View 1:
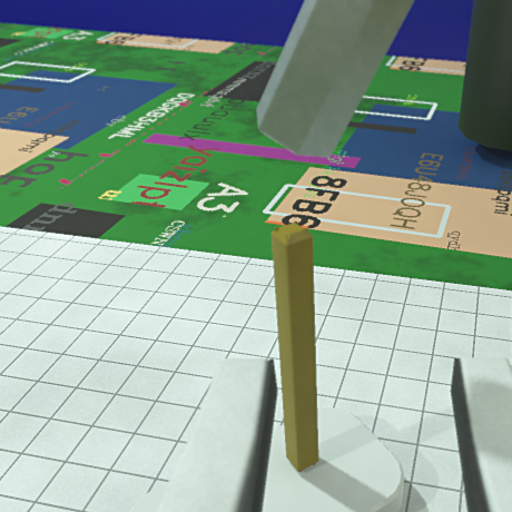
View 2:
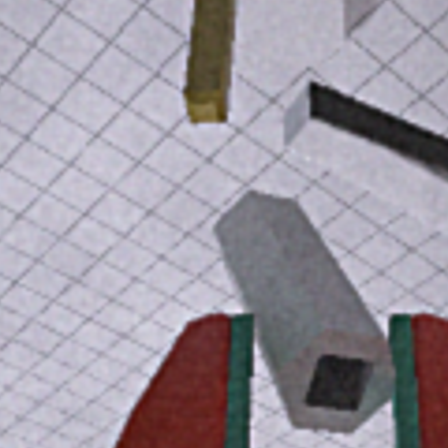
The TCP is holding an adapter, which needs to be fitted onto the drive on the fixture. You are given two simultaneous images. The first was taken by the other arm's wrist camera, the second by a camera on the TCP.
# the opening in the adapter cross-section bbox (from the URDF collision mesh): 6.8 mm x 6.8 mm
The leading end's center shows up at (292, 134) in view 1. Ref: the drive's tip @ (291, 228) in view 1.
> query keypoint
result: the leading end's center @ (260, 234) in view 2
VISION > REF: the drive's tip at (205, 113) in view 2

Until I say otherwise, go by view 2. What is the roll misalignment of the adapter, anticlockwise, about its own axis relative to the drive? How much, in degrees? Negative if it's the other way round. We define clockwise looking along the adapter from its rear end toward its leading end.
-25

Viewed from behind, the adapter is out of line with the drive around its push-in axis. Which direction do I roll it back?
Counterclockwise
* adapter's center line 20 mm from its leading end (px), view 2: (291, 294)

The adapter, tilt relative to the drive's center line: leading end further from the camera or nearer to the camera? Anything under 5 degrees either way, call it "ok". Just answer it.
further

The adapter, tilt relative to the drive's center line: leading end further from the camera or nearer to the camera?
further
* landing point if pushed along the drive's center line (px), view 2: (265, 129)

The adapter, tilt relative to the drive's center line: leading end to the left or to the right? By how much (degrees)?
12 degrees left

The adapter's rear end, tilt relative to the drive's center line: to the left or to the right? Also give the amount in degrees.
12 degrees right

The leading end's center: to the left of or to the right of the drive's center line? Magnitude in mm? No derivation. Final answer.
10 mm right
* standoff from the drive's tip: 24 mm
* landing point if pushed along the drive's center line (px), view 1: (297, 254)
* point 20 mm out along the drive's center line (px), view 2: (196, 201)
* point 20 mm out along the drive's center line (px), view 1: (287, 132)

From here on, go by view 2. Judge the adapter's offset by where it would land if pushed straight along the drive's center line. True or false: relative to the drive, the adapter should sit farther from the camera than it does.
False

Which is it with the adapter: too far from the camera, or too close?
Too far from the camera, 2 mm.
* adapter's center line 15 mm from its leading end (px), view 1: (332, 53)

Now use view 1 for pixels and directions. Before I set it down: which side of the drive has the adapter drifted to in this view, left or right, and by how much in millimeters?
Right, 1 millimeter

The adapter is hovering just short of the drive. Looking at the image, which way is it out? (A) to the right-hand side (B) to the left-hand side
A

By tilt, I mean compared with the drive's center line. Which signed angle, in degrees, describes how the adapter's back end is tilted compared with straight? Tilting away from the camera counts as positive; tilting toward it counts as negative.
-4°
